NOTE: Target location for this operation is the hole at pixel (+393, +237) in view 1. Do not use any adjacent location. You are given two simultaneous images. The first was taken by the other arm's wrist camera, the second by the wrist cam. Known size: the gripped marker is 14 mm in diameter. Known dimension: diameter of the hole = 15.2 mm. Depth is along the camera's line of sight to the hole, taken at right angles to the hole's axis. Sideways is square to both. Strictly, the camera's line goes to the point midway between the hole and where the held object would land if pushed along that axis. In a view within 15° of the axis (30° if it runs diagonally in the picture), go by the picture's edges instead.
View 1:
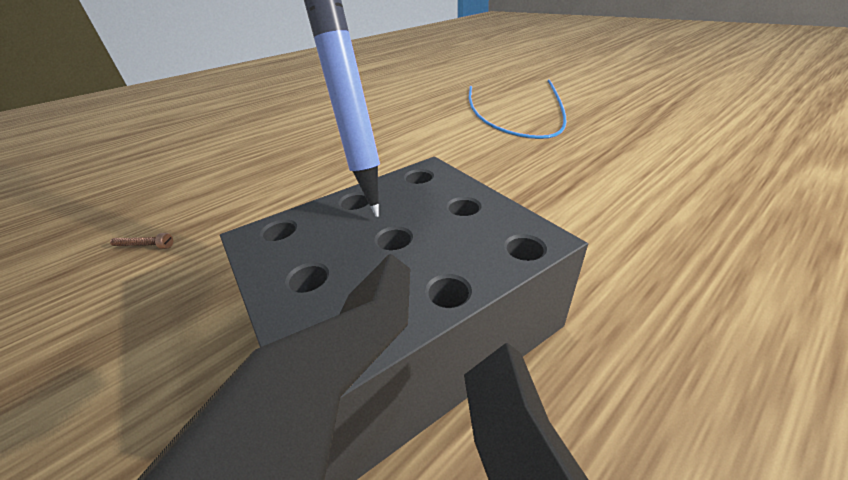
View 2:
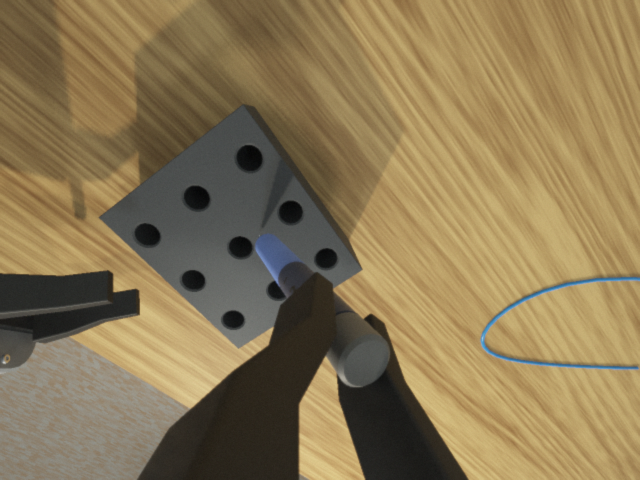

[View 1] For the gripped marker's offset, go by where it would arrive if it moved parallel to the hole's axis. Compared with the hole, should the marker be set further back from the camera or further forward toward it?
Further forward
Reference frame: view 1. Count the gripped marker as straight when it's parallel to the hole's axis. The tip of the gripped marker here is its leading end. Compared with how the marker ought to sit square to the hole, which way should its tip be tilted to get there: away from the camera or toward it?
Away from the camera
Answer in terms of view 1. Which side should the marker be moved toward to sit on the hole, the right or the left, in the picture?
right
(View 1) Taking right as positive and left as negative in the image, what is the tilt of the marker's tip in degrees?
4°
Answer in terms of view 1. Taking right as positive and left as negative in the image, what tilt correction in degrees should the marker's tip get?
-4°
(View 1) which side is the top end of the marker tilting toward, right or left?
left
